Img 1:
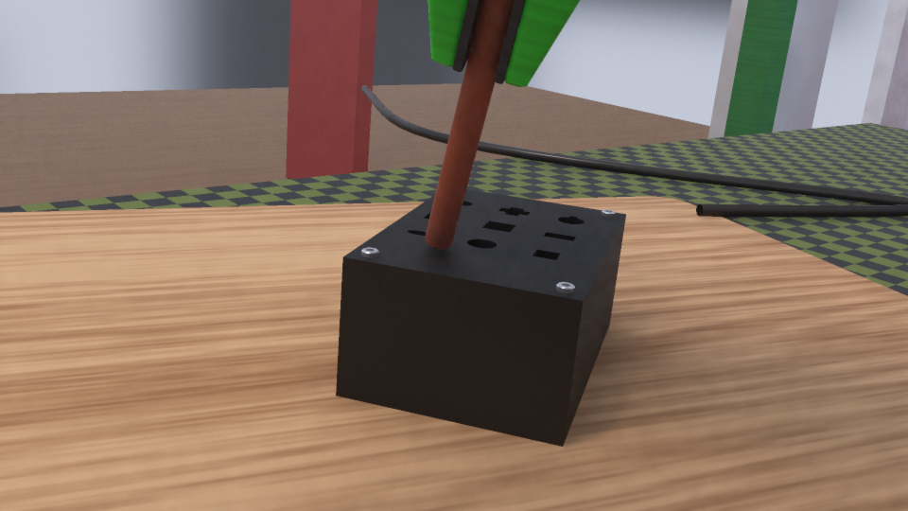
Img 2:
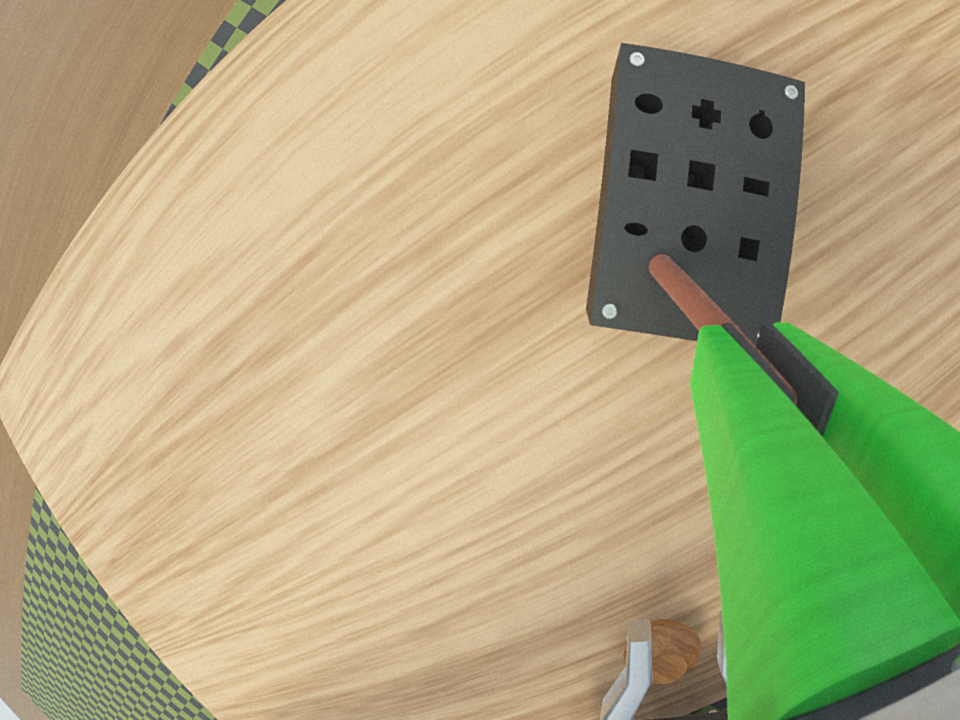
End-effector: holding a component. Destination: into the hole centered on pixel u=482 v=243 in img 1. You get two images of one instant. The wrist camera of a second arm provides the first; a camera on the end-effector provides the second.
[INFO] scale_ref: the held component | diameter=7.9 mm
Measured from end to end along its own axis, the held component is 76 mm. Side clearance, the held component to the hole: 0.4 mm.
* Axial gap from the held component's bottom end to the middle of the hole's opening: 1.2 mm
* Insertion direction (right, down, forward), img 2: [0.16, -0.22, 0.96]
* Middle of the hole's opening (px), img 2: (694, 238)
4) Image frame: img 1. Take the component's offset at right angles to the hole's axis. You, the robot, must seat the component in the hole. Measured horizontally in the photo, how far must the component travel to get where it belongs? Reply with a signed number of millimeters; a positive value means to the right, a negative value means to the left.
+12.5 mm
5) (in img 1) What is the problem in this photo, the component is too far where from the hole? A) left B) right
A
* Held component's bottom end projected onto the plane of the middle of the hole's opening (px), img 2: (658, 264)
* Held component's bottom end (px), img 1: (438, 242)
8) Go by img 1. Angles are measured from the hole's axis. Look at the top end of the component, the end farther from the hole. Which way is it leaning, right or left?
Right
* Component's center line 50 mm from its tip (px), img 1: (477, 85)
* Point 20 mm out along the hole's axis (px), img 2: (710, 238)
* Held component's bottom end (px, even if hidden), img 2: (659, 265)
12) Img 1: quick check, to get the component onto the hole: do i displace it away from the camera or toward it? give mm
away from the camera, 7.1 mm
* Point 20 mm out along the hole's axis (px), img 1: (488, 176)
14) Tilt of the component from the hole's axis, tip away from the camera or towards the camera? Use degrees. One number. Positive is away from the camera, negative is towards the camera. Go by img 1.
+19
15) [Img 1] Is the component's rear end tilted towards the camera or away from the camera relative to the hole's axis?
Towards
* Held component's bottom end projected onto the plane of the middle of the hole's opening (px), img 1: (437, 246)
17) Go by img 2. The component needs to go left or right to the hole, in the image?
Right
